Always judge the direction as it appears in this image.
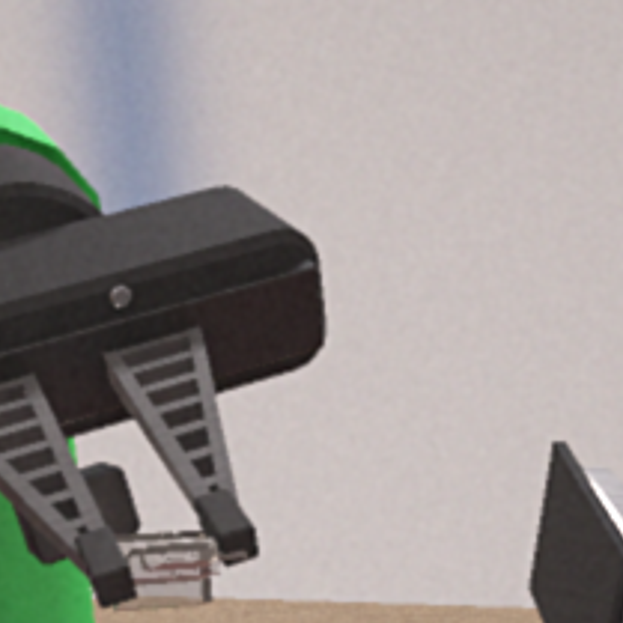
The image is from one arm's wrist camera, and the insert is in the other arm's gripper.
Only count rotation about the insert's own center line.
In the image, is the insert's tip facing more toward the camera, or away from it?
Toward
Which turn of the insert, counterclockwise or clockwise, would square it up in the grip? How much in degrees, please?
Counterclockwise, 14.5°
